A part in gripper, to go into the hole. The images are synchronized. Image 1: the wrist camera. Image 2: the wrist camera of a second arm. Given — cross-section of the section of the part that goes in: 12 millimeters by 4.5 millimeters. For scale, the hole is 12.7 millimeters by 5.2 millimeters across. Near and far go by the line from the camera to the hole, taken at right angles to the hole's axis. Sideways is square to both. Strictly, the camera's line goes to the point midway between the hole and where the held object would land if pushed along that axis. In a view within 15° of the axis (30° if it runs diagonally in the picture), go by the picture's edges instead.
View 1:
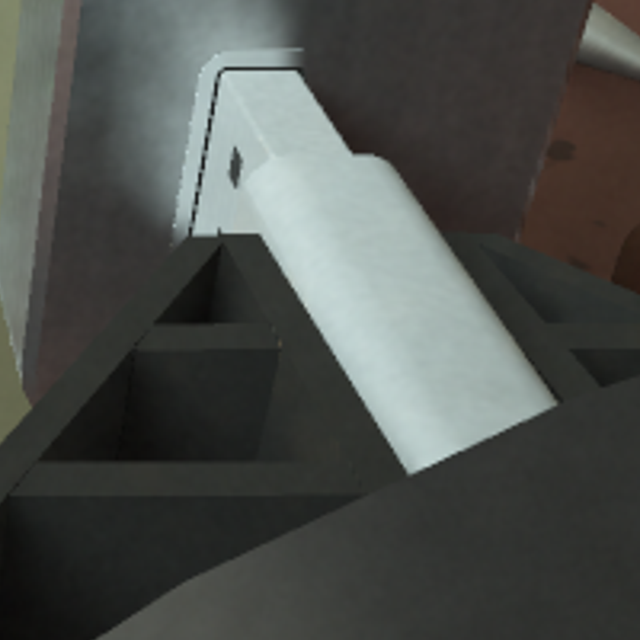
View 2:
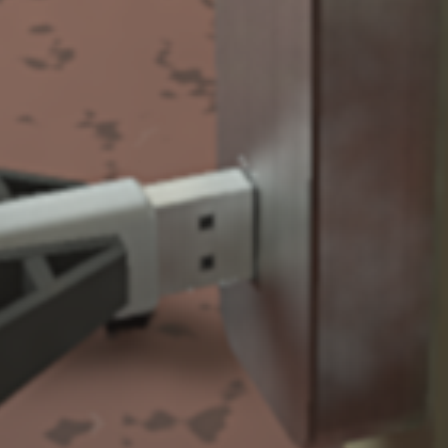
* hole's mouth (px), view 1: [243, 163]
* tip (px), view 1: [241, 161]
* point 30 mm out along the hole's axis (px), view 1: [413, 479]
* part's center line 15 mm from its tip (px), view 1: [315, 296]
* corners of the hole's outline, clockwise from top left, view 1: [217, 66], [307, 66], [268, 254], [184, 254]
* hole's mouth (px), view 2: [249, 225]
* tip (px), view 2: [247, 222]
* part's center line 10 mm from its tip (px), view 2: [163, 240]
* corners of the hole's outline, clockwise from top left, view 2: [241, 165], [257, 187], [258, 285], [242, 261]
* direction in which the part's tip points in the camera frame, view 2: [0.94, -0.16, 0.32]
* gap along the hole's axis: 0 mm
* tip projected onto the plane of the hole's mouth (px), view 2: [249, 222]
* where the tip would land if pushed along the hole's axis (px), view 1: [240, 159]
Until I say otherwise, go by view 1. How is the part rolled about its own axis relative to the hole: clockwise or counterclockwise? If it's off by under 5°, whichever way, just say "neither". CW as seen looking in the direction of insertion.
neither
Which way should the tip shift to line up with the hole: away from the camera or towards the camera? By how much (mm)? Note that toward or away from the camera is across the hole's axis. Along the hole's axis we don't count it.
0 mm
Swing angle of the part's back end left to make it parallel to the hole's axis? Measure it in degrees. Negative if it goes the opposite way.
0
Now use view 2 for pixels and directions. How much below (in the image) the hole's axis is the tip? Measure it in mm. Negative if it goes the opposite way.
0
